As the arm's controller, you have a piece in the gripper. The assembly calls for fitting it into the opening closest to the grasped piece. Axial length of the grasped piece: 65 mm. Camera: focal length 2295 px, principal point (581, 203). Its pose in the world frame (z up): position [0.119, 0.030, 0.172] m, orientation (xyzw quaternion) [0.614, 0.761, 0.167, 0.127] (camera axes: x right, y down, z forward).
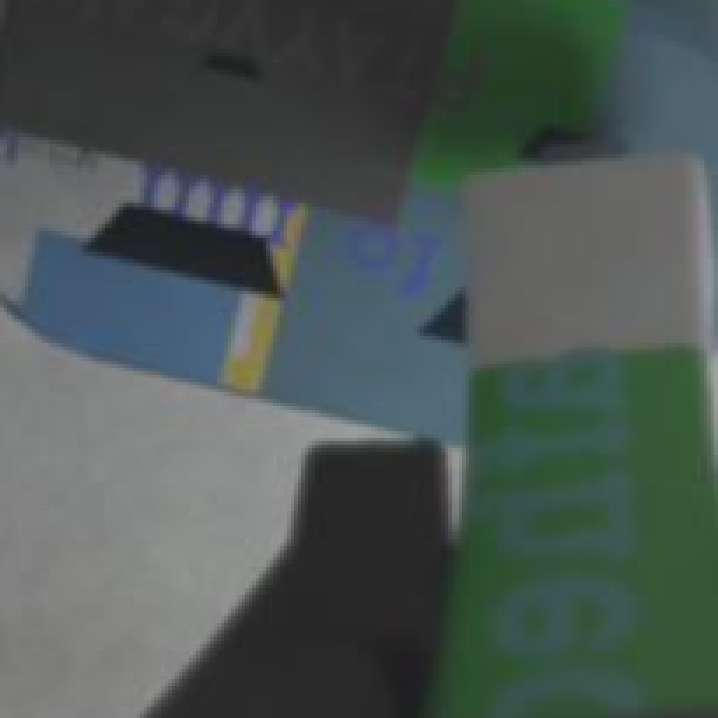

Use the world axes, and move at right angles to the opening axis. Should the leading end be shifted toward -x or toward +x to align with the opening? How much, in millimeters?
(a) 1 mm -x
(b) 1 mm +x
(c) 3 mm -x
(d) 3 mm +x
b
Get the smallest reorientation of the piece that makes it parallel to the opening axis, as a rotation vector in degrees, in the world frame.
[1, -3, 0]
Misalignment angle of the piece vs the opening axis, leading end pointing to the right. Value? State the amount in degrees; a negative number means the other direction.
0
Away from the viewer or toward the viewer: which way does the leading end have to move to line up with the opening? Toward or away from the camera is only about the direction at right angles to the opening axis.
away
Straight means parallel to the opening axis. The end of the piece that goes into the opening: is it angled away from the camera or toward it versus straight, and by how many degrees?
Toward the camera, 3°
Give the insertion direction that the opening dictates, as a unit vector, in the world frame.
[0.00, 0.00, -1.00]
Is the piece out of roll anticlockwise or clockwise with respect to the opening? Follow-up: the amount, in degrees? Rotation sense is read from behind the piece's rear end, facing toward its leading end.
anticlockwise, 23 degrees
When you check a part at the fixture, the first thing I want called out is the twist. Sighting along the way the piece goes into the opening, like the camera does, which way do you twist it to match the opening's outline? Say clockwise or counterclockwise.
clockwise
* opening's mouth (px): (578, 155)
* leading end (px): (585, 153)
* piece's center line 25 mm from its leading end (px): (591, 340)
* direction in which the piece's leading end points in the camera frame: [-0.01, -0.46, 0.89]
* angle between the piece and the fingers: 3 degrees
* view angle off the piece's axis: 26 degrees
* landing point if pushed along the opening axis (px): (584, 138)
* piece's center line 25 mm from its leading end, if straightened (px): (591, 319)
